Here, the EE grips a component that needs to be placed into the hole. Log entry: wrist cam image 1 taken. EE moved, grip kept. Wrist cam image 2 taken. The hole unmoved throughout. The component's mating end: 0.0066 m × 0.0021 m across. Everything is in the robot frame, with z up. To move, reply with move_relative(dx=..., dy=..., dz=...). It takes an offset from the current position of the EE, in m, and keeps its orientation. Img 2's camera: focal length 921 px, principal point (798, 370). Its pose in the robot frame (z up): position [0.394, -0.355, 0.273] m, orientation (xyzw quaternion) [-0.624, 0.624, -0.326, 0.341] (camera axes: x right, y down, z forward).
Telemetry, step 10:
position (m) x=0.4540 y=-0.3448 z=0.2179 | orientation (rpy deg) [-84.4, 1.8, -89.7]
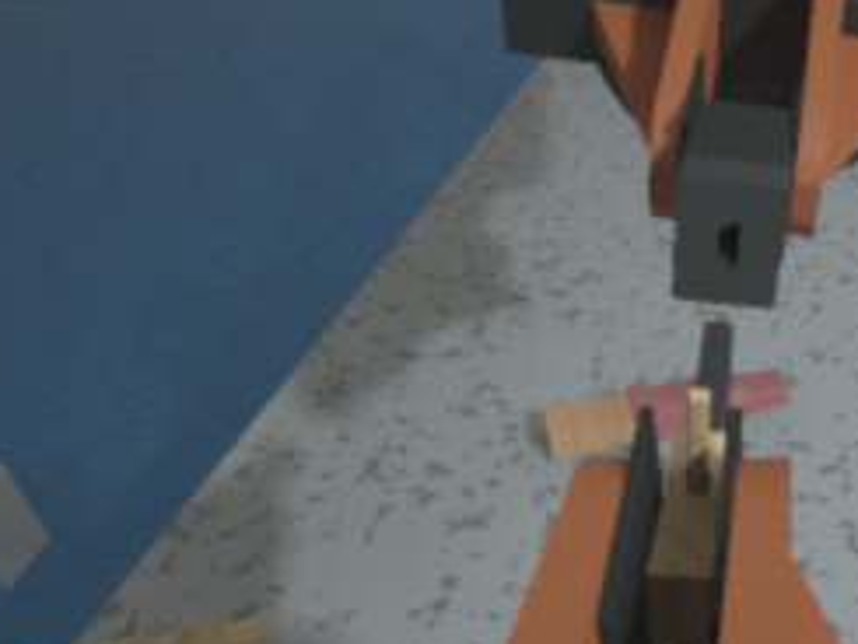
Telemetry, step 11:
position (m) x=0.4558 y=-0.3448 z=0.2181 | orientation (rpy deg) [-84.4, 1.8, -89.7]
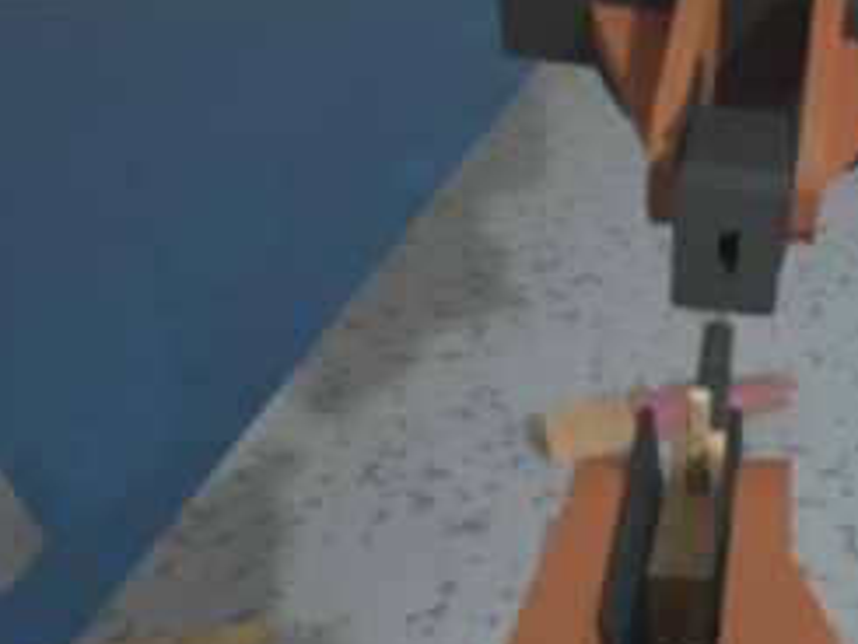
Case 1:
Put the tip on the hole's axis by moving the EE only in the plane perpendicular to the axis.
move_relative(dx=0.0003, dy=0.0010, dz=-0.0026)
